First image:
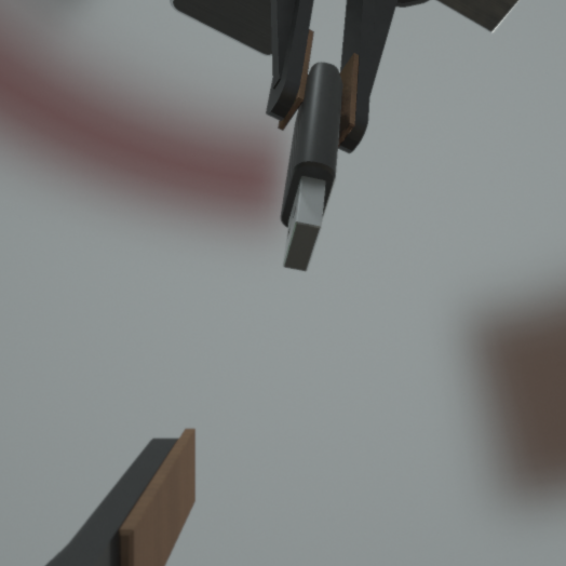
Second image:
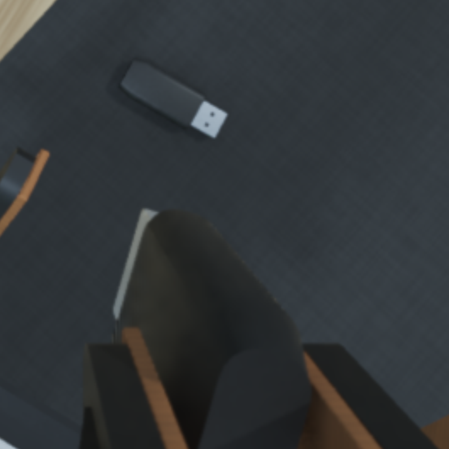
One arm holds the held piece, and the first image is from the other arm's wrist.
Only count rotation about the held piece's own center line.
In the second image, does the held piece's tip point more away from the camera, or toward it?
away
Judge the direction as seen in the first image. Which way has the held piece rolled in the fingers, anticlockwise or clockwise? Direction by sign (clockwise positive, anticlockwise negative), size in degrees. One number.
-16
